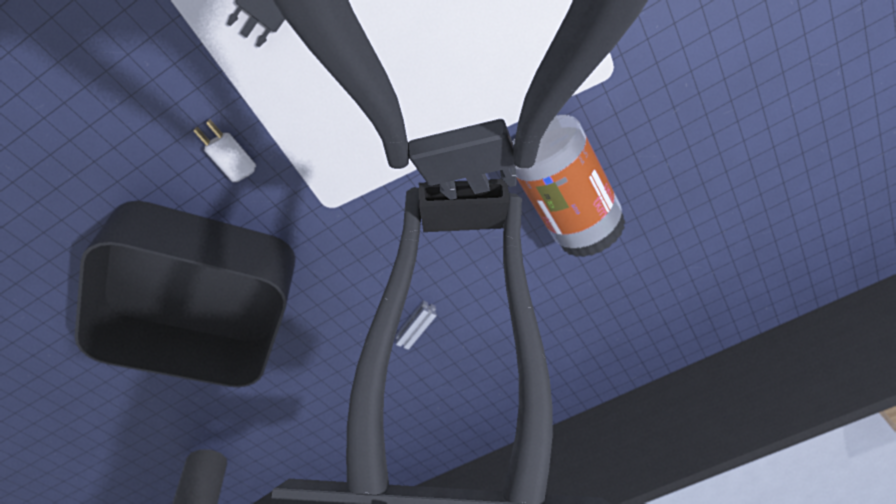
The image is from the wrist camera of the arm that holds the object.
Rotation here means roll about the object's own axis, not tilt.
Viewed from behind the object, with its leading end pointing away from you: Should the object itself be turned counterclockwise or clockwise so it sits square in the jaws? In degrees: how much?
Clockwise, 6°

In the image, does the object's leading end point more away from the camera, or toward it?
Away
